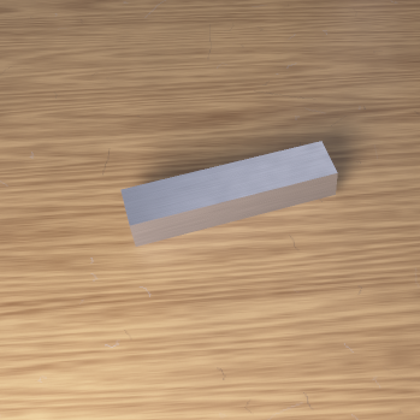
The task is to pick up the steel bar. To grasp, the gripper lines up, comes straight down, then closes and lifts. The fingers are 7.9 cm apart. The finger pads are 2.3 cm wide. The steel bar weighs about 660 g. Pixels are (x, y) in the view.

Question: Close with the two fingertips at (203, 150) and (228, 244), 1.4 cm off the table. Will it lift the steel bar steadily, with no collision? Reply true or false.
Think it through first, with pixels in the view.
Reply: Way in: clear.
The fingers overlap it by 0.7 cm from their tips.
Width at the pads: 3.0 cm
Once gripped, the pads press on it head-on.
Weight: about 660 g
Center of mass: (231, 192), 1.1 cm horizontally from the middle of where it's gripped
The pads can hold that.
Answer: true
